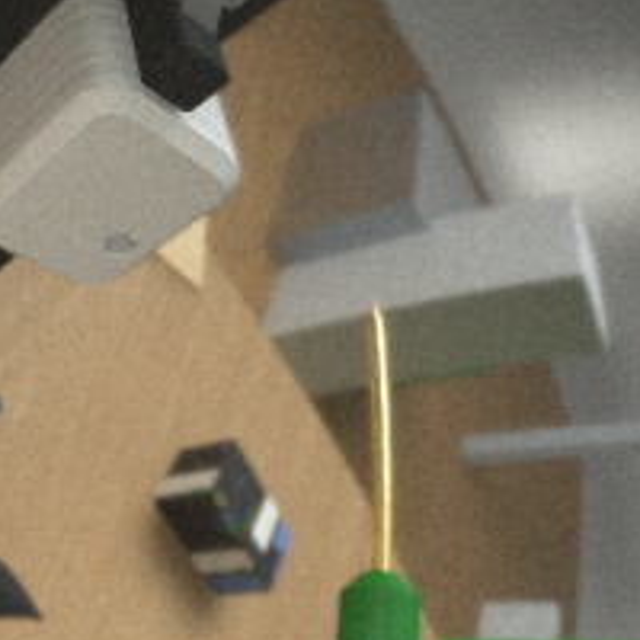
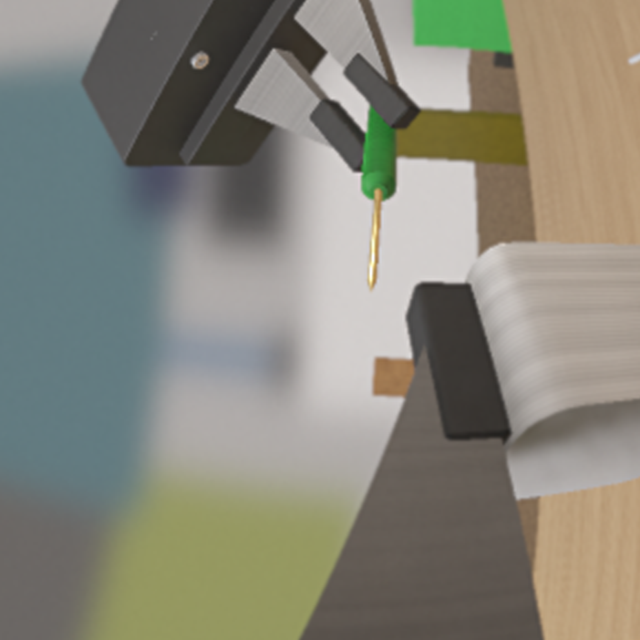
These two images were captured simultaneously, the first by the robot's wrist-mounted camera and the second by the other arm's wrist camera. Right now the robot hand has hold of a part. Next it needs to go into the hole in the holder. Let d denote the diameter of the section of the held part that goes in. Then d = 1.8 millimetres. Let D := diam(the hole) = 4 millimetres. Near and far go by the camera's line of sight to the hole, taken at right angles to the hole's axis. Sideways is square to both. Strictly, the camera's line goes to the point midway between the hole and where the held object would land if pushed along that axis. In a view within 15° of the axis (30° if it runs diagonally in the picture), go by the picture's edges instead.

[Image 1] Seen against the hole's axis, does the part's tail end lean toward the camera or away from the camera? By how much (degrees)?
away, 6.7 deg
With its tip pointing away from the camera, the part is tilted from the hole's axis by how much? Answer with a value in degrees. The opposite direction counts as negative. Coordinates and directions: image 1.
-6.7
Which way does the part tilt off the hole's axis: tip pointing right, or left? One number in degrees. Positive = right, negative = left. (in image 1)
8.5
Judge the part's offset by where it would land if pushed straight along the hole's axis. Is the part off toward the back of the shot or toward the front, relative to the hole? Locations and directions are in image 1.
Toward the front
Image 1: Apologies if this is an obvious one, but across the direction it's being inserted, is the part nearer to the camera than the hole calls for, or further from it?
nearer
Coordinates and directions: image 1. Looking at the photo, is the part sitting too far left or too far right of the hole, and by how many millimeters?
Too far right, 27.7 mm
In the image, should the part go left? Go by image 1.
Yes
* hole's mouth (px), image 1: [119, 245]
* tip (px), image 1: [372, 302]
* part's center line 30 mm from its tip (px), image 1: [380, 571]
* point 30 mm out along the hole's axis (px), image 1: [138, 443]
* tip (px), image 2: [370, 291]
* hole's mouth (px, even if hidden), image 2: [553, 319]
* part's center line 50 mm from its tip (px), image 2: [381, 146]
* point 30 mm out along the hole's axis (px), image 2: [499, 198]
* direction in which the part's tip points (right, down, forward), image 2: [-0.17, 0.65, -0.74]
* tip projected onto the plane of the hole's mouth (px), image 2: [384, 372]
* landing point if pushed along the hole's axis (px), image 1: [337, 193]
